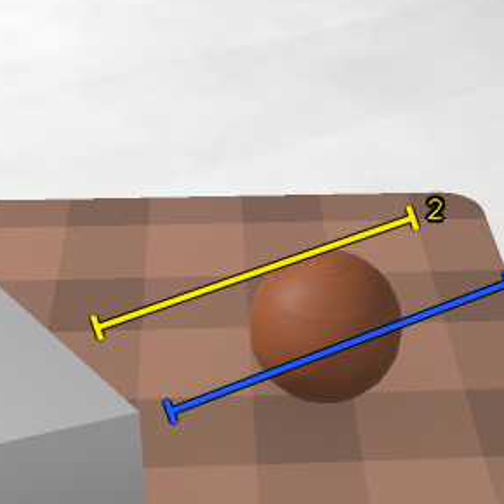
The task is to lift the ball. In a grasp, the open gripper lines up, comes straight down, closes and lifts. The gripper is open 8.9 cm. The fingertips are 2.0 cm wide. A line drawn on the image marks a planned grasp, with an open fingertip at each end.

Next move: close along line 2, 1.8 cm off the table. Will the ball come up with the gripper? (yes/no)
no
